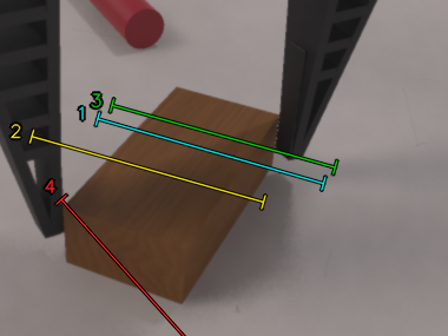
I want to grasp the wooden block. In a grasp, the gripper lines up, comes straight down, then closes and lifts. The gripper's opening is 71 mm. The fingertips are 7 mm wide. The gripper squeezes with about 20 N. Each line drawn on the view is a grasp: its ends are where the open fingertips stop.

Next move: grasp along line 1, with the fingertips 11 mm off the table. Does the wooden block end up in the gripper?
Yes.
